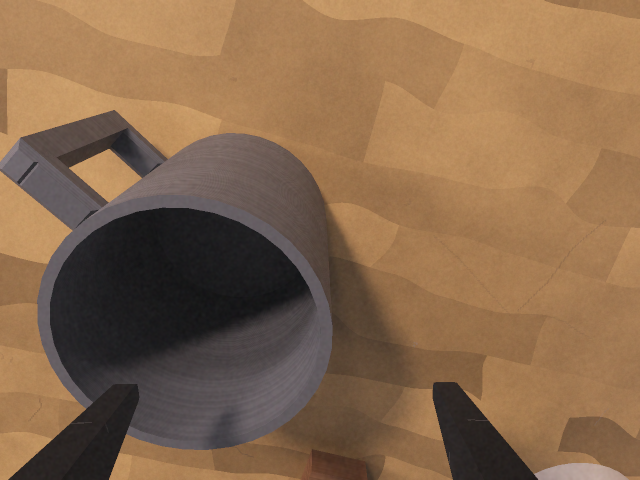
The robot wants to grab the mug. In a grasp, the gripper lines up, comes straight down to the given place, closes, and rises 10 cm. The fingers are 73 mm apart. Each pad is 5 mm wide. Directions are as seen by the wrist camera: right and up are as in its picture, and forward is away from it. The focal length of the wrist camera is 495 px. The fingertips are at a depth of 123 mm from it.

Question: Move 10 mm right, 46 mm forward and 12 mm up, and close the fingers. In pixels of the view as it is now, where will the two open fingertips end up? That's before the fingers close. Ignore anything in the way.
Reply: [216, 315] and [430, 314]

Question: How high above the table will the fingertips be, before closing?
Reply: 78 mm

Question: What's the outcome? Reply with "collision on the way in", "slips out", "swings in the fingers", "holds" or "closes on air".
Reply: holds
